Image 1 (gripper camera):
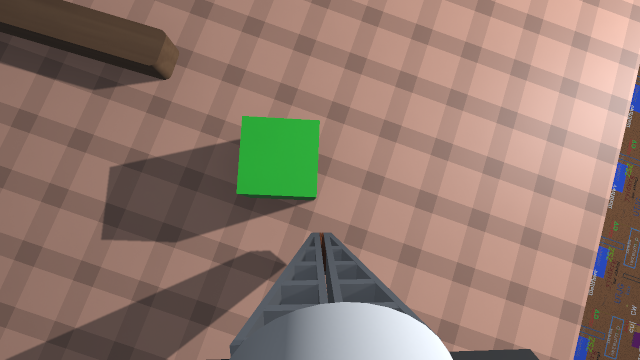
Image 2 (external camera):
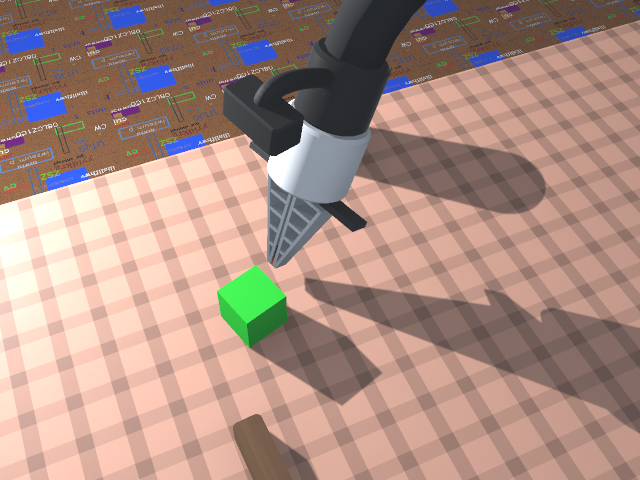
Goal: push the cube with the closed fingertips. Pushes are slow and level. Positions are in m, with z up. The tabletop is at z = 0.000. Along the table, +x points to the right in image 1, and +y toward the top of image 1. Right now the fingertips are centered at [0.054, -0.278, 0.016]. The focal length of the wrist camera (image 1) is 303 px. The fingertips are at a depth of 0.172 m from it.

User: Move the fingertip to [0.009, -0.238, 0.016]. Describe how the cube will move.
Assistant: It slides, and turns clockwise by about 30° (seen from above).

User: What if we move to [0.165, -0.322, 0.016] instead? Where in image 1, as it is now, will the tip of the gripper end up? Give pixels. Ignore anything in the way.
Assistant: [514, 318]

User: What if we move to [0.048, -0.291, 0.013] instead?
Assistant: [310, 265]

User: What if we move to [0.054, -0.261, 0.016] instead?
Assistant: [321, 213]
